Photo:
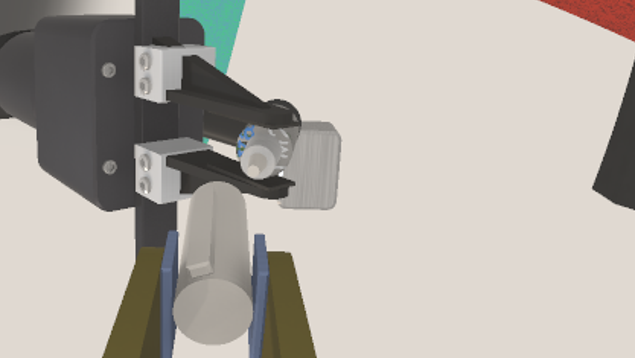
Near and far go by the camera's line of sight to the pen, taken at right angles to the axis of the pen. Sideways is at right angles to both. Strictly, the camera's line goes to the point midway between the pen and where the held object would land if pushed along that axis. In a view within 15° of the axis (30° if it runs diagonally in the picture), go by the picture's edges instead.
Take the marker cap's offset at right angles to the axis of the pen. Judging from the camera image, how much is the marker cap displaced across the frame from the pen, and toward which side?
3.3 mm toward the left
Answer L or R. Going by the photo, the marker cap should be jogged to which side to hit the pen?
R
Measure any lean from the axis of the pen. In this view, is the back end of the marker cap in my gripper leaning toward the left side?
No
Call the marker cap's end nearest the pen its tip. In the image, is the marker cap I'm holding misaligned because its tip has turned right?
No
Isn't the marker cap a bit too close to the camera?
No
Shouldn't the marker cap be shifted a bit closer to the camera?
Yes
